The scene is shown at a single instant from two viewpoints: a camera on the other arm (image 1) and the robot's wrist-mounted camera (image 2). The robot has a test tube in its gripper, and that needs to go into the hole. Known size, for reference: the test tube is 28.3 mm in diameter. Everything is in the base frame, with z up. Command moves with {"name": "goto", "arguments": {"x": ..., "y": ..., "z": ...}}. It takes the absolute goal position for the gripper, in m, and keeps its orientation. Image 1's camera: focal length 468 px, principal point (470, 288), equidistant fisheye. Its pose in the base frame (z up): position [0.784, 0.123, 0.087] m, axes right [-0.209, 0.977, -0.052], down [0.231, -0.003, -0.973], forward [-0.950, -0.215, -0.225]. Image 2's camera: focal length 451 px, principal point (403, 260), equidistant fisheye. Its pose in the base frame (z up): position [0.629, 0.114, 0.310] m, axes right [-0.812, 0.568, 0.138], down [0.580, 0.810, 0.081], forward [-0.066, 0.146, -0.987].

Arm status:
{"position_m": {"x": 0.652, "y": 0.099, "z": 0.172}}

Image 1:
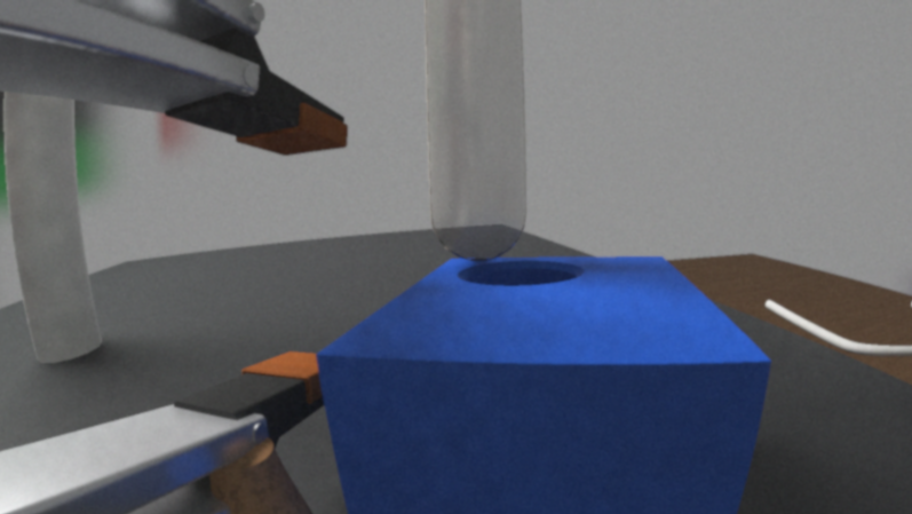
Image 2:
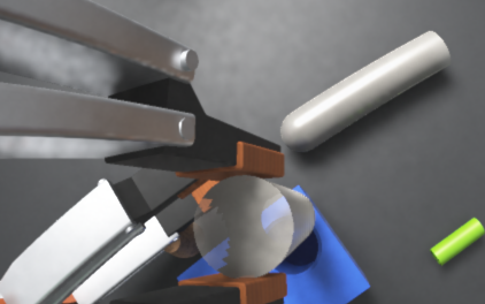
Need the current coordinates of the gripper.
{"x": 0.652, "y": 0.099, "z": 0.172}

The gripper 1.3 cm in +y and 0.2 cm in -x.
{"name": "goto", "arguments": {"x": 0.650, "y": 0.112, "z": 0.172}}
